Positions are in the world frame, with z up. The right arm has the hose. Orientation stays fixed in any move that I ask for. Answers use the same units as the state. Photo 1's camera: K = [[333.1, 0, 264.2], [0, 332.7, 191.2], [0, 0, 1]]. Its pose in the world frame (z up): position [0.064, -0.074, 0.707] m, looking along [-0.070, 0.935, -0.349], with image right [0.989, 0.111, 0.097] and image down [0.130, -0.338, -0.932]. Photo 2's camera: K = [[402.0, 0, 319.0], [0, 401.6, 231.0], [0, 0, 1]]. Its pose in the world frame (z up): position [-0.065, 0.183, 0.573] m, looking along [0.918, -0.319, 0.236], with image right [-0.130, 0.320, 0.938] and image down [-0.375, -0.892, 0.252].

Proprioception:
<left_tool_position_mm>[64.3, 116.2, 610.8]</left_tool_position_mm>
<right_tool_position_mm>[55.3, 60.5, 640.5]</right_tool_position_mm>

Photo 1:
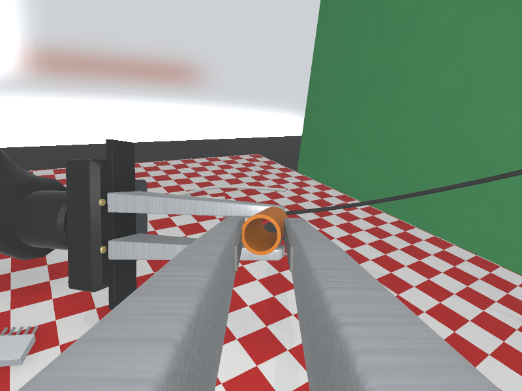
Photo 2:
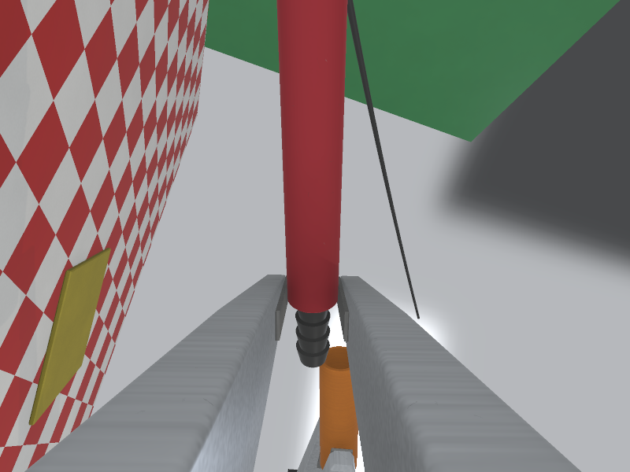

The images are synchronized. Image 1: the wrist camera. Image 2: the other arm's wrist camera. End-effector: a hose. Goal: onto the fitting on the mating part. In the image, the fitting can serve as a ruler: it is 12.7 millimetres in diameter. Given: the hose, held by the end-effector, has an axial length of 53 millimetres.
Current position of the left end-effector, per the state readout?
[64.3, 116.2, 610.8]
